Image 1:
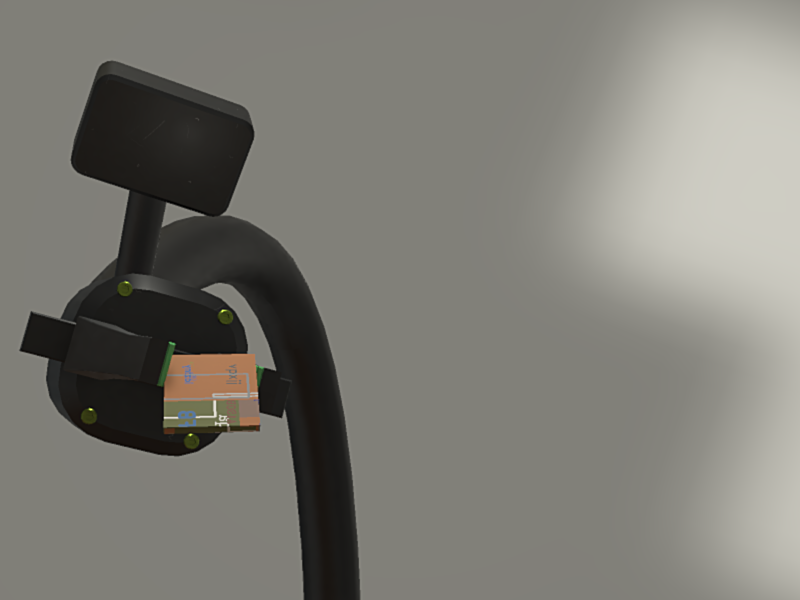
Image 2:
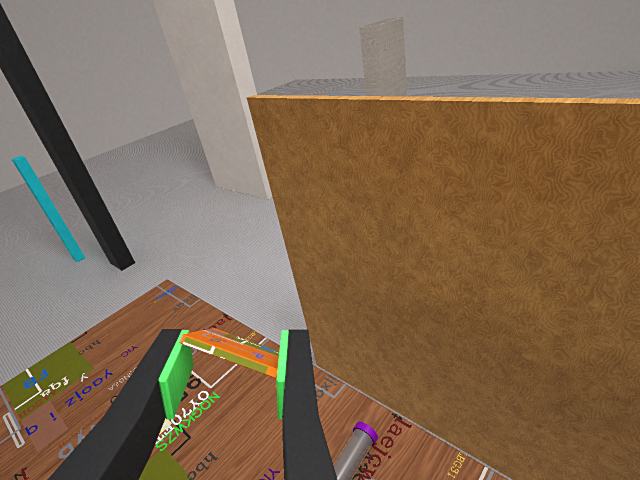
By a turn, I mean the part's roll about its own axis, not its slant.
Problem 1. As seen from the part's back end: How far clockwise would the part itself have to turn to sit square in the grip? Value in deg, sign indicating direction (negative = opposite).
-19
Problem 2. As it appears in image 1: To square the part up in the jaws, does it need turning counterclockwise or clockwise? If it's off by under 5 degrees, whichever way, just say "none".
clockwise
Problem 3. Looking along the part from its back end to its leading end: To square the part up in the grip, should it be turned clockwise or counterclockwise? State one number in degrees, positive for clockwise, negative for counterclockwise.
-19
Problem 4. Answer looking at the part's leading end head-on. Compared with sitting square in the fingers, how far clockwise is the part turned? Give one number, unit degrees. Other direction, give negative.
-19
